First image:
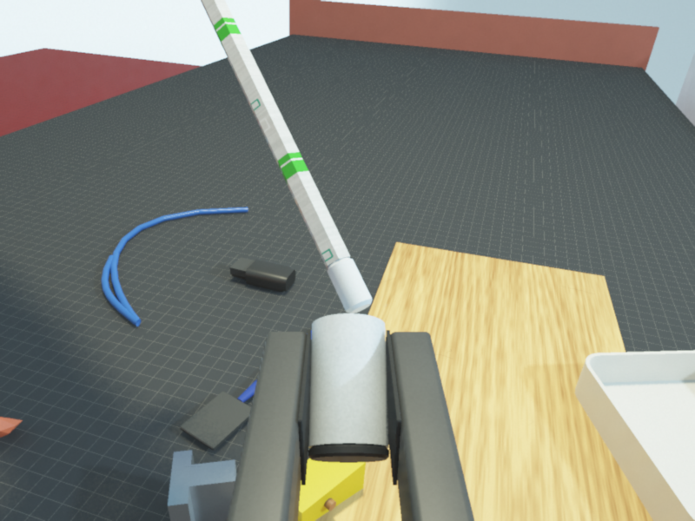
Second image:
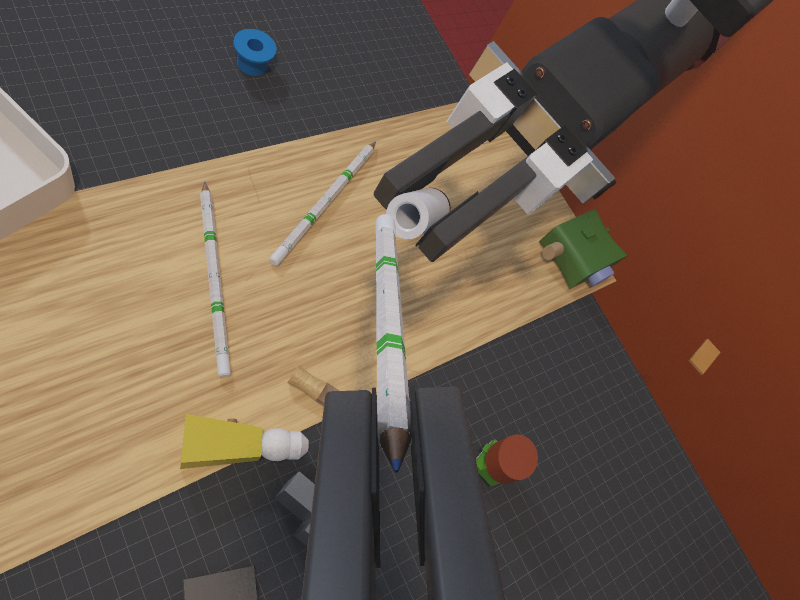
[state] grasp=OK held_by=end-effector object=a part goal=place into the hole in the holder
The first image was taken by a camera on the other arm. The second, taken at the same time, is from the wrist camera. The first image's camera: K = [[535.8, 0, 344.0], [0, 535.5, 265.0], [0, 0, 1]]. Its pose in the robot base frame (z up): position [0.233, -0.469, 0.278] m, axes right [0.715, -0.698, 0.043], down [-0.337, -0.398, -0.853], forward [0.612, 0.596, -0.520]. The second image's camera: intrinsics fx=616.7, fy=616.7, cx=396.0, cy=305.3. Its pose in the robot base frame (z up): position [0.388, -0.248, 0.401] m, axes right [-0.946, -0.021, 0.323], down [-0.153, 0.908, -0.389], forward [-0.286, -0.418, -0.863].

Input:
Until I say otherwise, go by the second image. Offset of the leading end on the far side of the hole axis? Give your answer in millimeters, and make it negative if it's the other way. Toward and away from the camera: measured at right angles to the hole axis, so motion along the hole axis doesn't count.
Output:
7
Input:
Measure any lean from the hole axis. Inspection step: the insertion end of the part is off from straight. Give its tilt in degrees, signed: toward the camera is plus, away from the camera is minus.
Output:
-18°
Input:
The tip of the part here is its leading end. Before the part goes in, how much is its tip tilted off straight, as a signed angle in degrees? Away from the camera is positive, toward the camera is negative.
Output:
+18°
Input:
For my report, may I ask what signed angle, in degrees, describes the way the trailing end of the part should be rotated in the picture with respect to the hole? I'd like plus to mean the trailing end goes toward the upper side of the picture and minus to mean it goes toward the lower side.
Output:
+19°
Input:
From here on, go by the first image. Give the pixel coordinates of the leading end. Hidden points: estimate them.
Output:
(360, 308)
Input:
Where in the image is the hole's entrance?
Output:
(348, 325)
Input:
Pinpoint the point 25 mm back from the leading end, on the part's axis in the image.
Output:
(324, 232)
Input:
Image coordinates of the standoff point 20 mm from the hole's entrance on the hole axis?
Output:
(348, 257)
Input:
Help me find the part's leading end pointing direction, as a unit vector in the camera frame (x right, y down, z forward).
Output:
[0.42, 0.87, -0.26]
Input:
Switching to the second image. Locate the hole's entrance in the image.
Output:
(407, 216)
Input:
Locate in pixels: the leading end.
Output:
(385, 222)
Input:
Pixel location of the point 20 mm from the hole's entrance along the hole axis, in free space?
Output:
(389, 222)
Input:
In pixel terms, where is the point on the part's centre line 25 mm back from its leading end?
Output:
(386, 245)
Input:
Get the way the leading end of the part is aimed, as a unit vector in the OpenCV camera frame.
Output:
[-0.03, -0.47, 0.88]
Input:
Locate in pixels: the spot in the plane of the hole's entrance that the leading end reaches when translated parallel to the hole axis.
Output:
(391, 220)
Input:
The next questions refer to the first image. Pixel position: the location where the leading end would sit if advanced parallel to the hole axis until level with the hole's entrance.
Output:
(361, 333)
